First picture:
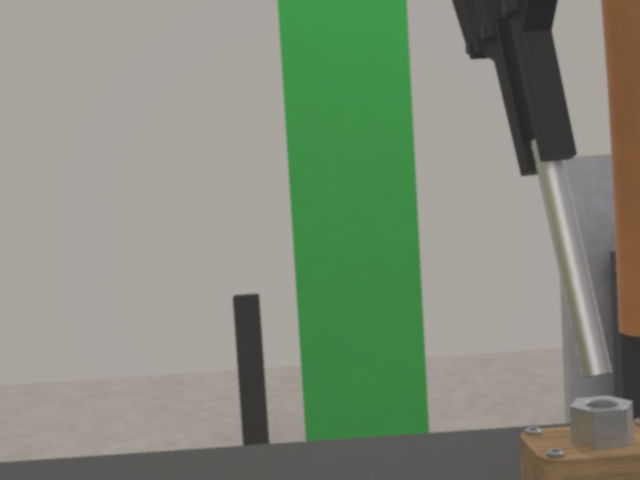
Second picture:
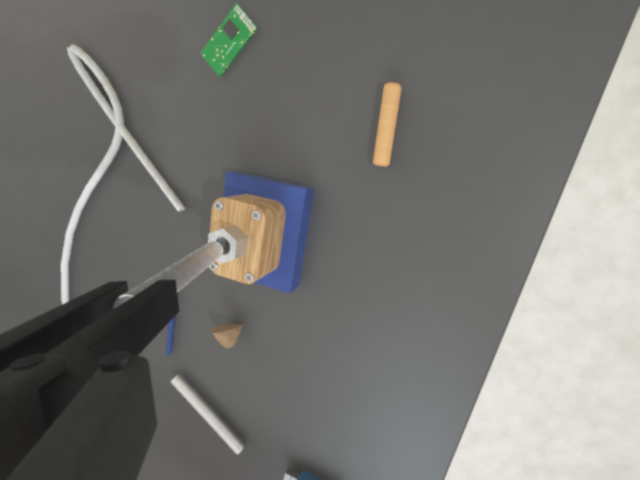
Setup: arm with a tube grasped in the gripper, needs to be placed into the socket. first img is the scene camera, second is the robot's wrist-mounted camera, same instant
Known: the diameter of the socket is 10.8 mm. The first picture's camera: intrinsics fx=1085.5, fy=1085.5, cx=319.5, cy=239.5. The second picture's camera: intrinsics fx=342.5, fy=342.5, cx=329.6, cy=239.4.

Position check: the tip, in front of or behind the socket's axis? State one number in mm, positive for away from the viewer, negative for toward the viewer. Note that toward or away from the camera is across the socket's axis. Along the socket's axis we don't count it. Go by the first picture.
2
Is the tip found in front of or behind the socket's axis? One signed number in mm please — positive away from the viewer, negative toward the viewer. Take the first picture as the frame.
2
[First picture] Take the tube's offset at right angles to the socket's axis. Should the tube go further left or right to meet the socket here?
right
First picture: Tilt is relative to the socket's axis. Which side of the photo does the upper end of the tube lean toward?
The left.
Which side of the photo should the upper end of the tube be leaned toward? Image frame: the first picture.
The right.
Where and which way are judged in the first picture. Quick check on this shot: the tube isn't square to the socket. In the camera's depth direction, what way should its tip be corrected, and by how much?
Away from the camera, 17°
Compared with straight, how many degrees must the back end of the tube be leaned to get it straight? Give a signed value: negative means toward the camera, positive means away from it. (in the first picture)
-17°
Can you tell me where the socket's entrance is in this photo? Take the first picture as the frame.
[601, 403]
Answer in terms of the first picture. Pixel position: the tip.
[597, 375]
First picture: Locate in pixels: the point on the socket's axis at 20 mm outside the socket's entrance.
[599, 346]
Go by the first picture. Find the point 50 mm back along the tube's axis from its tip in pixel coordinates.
[566, 236]
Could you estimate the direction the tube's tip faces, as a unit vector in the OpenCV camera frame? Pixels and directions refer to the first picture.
[0.16, 0.96, -0.22]
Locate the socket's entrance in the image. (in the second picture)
[221, 246]
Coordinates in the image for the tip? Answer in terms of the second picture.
[214, 250]
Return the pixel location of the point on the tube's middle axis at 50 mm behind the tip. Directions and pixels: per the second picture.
[177, 276]
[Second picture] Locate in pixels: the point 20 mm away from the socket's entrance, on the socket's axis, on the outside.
[199, 254]
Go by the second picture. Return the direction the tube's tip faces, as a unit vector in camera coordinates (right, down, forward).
[-0.02, -0.19, 0.98]
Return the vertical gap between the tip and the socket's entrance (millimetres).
10 mm
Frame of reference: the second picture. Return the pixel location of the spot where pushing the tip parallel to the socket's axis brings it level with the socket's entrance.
[224, 246]
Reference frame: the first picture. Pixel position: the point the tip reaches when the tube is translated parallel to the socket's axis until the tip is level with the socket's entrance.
[598, 402]
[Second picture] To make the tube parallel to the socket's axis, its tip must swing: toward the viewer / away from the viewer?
Toward
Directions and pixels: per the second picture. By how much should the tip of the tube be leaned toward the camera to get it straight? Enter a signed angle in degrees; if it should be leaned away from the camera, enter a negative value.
19°
